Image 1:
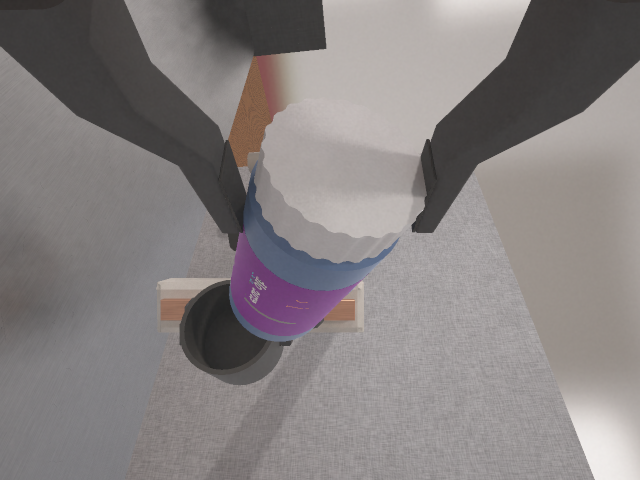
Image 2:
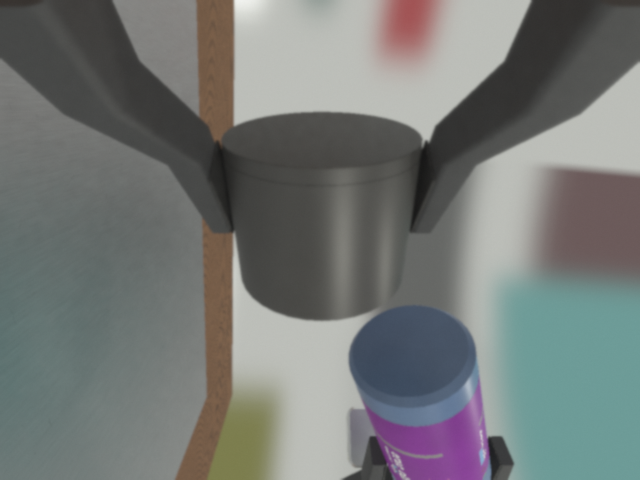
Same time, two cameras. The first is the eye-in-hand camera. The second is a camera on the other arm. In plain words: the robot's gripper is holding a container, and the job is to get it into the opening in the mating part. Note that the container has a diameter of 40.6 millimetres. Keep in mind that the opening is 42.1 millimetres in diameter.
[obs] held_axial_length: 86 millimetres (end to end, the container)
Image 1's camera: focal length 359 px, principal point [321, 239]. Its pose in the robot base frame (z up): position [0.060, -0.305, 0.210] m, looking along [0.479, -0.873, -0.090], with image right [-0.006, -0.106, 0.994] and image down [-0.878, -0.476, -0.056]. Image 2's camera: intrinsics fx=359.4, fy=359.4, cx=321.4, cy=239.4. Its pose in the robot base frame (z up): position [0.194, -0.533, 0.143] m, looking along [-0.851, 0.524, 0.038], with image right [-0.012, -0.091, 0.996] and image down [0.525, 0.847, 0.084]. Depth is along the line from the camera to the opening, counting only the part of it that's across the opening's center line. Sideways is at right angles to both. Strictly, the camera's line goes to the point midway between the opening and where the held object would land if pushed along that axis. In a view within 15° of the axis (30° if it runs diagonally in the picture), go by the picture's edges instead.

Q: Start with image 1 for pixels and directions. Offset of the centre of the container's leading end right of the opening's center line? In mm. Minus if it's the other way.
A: +25.6
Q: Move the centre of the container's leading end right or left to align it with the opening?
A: left
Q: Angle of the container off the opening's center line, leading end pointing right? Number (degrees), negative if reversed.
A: -14.3
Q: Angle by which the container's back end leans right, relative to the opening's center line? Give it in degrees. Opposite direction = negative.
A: +14.3
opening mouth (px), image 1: [228, 324]
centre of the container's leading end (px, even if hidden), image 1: [278, 293]
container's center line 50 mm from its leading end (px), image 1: [308, 238]
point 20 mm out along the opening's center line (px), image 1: [216, 311]
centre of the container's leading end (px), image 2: [407, 345]
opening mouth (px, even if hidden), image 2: [321, 263]
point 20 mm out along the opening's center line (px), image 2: [321, 314]
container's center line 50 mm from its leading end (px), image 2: [430, 431]
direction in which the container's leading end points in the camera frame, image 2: [-0.30, -0.82, -0.50]
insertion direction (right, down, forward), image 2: [0.00, -0.85, -0.52]
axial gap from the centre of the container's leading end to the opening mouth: 28.6 mm
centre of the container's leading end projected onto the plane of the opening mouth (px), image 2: [420, 274]
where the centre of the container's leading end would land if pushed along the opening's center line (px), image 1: [285, 314]
